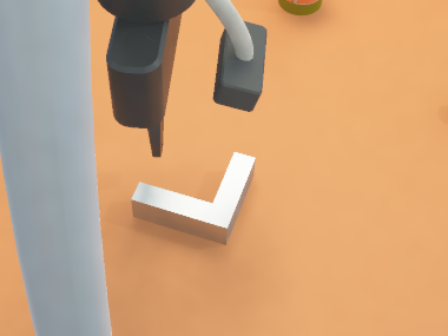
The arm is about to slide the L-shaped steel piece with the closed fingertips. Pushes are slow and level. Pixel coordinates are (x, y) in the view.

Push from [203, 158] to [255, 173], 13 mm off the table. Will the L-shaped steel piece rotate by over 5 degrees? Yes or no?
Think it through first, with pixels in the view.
In the view, it goes mostly right.
The center of mass is at [203, 203].
The push's line passes above the center of mass.
Pushing right, above the center of mass, turns it clockwise.
Answer: Yes
